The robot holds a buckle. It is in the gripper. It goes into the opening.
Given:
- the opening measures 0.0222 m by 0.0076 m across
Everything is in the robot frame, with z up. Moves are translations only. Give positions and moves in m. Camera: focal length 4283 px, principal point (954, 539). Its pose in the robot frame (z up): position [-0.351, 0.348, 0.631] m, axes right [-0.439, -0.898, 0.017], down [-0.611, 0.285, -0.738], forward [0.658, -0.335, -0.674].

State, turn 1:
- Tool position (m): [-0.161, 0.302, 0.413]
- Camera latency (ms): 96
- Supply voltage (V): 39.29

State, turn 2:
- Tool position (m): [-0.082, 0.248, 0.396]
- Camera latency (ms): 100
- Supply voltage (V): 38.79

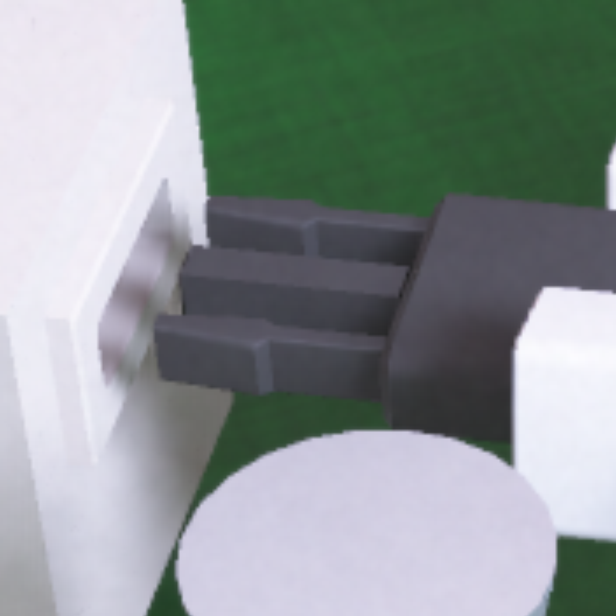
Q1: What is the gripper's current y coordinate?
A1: 0.248 m

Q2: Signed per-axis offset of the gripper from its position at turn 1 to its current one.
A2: [0.079, -0.054, -0.017]

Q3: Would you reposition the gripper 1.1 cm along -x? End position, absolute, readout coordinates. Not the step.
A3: [-0.093, 0.248, 0.396]
